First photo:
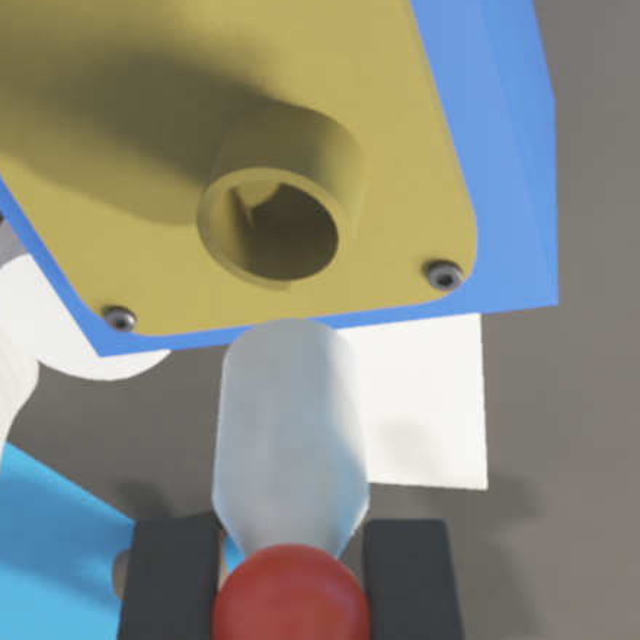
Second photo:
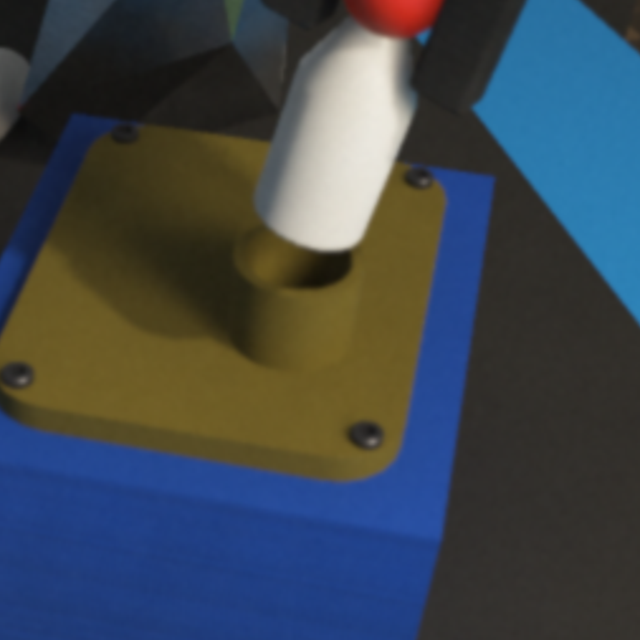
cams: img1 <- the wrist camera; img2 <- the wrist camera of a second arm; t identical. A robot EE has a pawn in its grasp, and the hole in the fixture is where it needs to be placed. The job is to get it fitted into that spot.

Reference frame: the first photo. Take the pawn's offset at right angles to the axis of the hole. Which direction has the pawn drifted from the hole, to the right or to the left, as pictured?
It has drifted to the right.

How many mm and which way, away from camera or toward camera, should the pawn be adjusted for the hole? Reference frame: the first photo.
8.0 mm toward the camera.

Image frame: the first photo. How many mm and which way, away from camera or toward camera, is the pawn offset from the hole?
8.0 mm away from the camera.

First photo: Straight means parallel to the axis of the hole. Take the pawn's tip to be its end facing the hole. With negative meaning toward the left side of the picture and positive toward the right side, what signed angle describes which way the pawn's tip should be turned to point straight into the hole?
+9°

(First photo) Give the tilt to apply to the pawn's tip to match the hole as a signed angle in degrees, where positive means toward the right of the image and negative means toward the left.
+9°

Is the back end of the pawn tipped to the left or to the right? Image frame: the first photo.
right

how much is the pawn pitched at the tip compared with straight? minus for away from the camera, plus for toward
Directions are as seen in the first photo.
-8°

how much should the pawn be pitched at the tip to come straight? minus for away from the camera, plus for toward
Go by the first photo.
+8°
